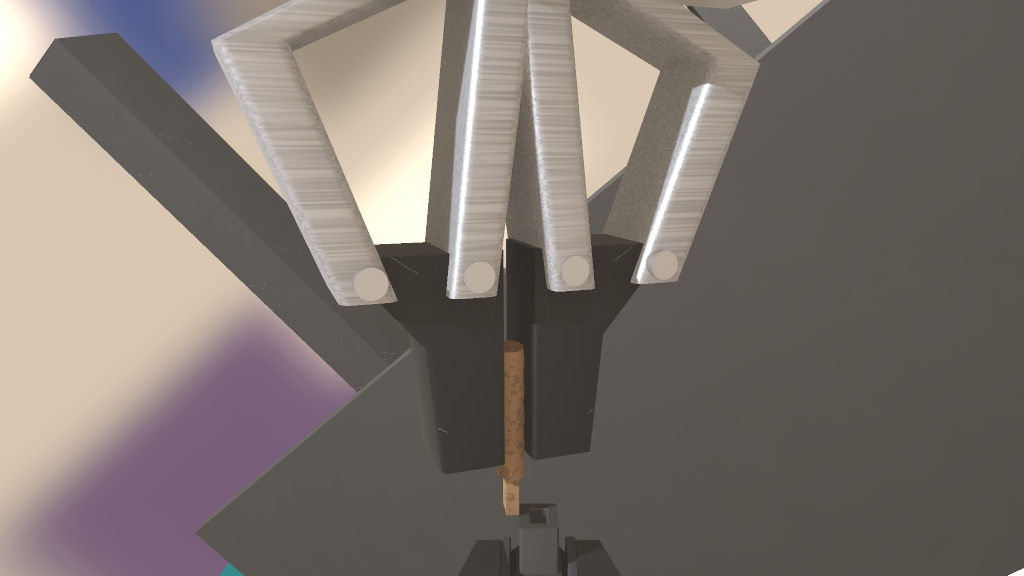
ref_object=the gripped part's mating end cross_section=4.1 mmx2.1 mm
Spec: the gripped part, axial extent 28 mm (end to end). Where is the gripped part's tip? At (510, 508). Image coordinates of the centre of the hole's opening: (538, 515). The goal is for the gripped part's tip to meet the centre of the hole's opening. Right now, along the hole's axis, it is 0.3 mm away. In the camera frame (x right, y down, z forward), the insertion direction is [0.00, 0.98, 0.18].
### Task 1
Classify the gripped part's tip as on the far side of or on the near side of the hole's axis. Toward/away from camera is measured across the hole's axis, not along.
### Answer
far side
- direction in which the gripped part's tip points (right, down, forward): [0.00, 0.97, 0.24]
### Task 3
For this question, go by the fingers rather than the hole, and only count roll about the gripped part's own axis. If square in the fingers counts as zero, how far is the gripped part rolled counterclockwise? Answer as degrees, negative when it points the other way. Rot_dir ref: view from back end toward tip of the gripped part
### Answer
-12
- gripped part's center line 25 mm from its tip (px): (509, 364)
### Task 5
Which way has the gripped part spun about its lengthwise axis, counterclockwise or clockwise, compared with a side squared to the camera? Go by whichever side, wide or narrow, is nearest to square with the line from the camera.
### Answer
counterclockwise
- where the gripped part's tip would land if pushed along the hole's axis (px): (510, 510)
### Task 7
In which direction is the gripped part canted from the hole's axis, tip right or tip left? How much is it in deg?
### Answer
0°
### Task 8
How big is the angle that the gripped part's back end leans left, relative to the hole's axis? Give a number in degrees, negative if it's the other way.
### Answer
0
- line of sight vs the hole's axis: 62°
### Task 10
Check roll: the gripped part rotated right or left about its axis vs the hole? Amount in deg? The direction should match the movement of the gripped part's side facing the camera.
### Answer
right, 9°
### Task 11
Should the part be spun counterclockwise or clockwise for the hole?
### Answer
Clockwise
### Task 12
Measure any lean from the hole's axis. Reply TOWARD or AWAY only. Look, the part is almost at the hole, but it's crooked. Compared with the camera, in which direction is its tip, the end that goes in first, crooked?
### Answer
AWAY
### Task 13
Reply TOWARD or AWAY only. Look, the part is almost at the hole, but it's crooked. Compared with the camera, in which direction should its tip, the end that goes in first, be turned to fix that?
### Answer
TOWARD
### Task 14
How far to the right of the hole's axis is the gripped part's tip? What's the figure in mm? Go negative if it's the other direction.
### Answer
-4.5
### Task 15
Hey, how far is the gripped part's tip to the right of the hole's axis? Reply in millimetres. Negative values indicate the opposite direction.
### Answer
-4.5
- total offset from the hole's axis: 4.8 mm
